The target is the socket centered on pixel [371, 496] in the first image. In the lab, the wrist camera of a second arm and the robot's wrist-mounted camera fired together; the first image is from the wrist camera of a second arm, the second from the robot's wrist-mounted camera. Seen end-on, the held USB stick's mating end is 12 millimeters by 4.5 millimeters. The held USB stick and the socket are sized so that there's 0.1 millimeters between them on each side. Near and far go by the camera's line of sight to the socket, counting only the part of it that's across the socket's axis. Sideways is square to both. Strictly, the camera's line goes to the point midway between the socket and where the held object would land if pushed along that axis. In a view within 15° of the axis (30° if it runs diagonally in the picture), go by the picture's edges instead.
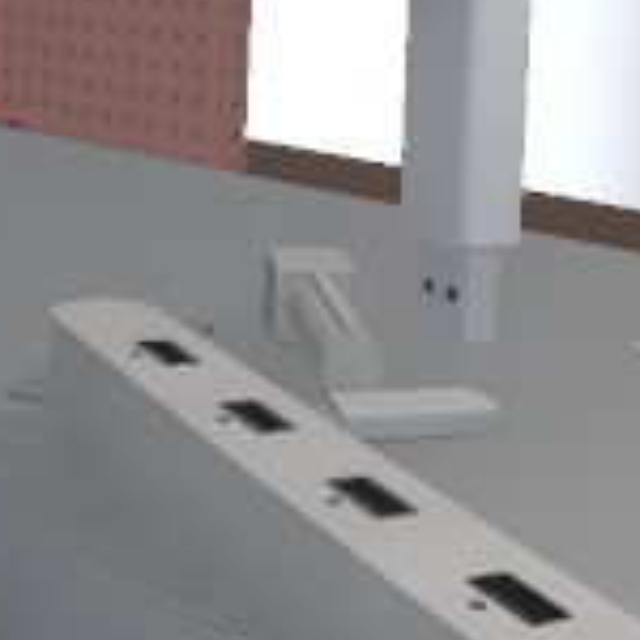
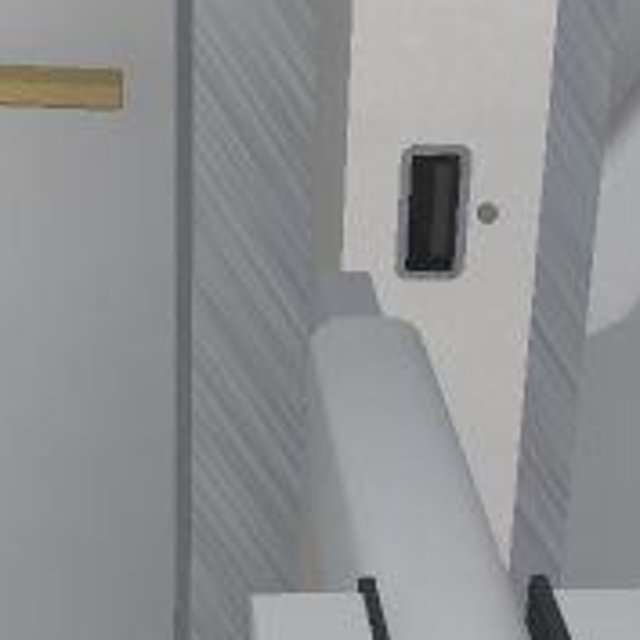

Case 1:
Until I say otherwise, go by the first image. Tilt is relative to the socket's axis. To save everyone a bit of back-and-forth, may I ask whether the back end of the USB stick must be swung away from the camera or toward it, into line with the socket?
Toward
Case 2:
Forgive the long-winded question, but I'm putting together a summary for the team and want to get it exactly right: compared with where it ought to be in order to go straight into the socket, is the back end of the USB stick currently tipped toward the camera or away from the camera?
Away
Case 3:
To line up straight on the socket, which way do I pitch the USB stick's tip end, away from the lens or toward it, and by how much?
Away from the lens, 2°
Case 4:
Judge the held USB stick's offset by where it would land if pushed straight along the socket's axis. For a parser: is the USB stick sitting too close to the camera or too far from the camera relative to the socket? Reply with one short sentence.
It is too far from the camera.
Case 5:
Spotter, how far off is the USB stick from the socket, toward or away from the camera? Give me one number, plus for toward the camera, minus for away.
-8.0 mm
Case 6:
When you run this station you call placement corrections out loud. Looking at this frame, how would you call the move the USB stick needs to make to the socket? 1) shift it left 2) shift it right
1
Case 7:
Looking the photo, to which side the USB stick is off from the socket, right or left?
Right
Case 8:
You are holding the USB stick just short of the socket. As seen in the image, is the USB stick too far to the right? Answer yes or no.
Yes
